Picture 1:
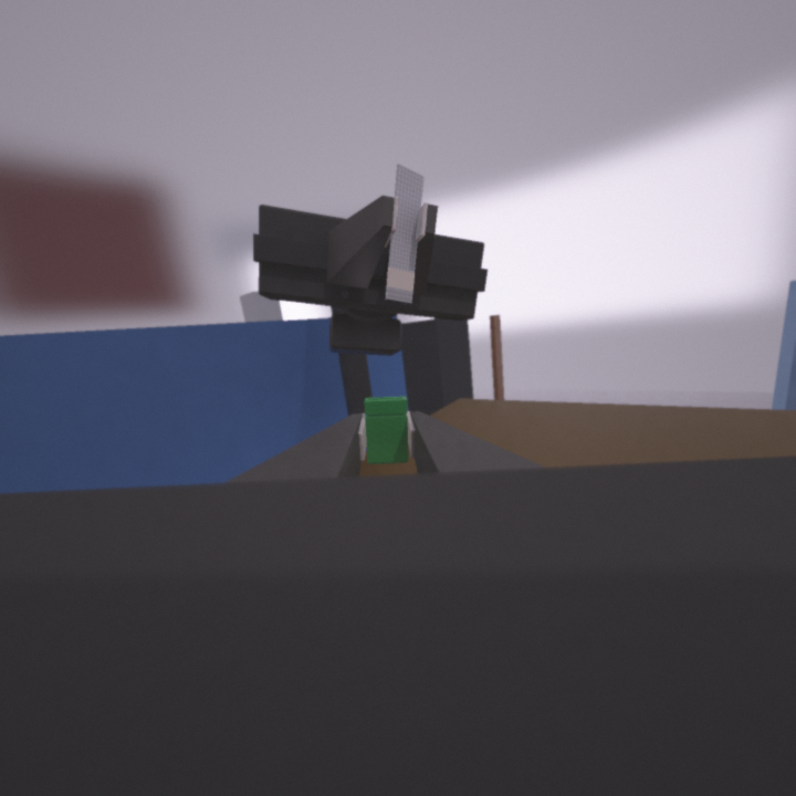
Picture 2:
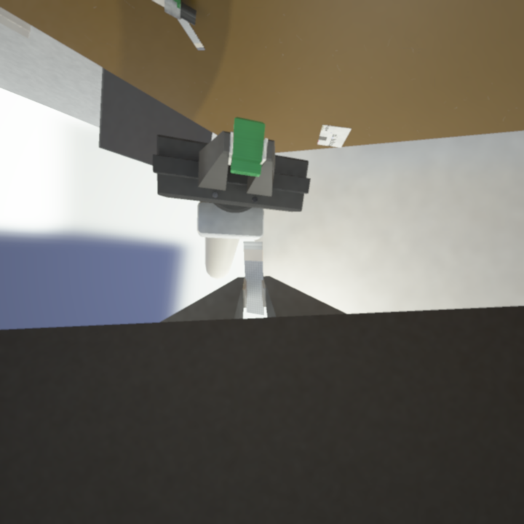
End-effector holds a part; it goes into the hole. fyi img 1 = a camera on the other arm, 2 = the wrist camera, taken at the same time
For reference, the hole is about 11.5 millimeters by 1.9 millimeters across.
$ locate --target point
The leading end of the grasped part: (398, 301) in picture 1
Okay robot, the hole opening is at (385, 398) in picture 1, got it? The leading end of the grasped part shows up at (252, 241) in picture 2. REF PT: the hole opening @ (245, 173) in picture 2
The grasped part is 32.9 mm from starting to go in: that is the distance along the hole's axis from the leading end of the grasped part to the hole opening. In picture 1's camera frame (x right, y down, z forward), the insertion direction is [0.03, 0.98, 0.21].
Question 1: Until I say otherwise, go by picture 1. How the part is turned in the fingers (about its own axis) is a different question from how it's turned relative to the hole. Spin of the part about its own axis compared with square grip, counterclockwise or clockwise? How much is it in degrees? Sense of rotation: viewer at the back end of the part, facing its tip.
Counterclockwise, 24°
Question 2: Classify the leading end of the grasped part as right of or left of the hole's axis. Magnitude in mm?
Right, 5.7 mm
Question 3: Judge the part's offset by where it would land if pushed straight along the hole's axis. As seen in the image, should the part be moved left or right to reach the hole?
Left
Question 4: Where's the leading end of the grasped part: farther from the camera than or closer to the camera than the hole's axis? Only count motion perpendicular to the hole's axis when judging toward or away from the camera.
Farther
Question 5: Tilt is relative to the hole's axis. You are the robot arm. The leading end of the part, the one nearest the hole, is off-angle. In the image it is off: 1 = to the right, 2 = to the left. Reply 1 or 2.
2
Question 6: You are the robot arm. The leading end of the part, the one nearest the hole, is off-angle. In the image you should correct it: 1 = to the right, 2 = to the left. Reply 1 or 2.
1
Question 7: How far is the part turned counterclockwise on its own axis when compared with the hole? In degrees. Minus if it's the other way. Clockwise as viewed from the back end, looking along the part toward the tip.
33
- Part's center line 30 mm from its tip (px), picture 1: (407, 205)
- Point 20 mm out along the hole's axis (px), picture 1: (383, 340)
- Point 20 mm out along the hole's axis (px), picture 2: (242, 214)
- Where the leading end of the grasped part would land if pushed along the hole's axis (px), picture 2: (258, 173)
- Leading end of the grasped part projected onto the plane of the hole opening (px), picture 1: (401, 394)
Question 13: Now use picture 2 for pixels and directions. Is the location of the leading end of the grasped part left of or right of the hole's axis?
Right
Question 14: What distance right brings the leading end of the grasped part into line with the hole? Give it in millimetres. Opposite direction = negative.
-6.5
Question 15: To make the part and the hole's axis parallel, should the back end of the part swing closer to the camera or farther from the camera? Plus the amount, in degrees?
Closer, 1°
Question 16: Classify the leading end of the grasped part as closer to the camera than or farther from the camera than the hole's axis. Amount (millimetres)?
Closer, 4.8 mm
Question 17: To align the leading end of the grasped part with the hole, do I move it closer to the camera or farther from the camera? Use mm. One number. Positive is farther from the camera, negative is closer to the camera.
4.8
